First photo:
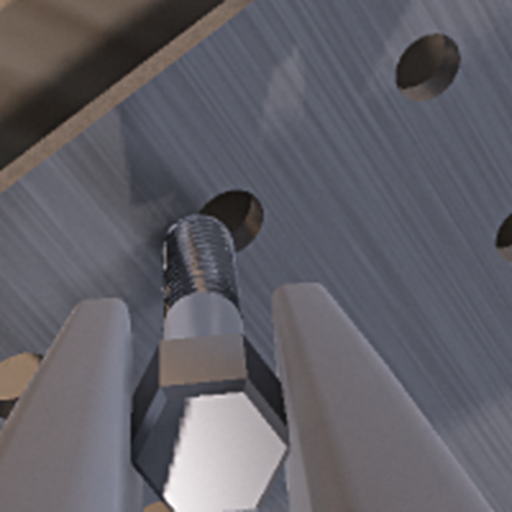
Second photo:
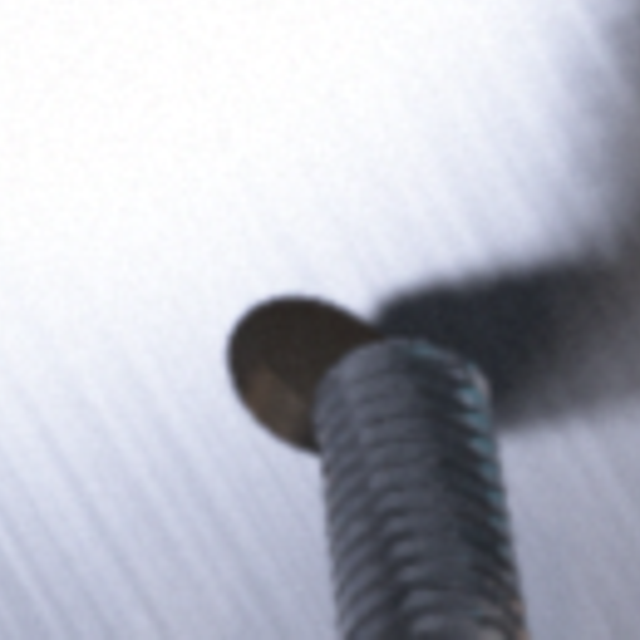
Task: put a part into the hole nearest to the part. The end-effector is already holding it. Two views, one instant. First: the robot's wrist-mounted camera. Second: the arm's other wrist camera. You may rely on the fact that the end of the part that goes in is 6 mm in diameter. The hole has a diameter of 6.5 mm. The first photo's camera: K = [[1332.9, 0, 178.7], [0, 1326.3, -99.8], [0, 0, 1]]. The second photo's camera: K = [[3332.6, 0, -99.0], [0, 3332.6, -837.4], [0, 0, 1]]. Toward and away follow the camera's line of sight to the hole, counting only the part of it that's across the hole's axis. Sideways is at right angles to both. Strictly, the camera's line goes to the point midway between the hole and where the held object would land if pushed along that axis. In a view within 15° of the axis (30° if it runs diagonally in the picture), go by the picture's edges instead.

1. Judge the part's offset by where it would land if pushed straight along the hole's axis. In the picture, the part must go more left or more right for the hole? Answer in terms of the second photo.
More left
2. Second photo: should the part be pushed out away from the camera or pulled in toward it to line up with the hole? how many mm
pushed out away from the camera, 1.7 mm
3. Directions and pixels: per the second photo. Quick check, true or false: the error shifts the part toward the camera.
True
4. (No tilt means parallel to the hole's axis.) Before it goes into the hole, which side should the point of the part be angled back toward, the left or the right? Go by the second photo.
It should be angled back toward the right.
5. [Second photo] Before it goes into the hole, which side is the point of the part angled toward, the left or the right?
It's angled toward the left.
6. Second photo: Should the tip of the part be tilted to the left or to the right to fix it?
The tip should be tilted to the right.
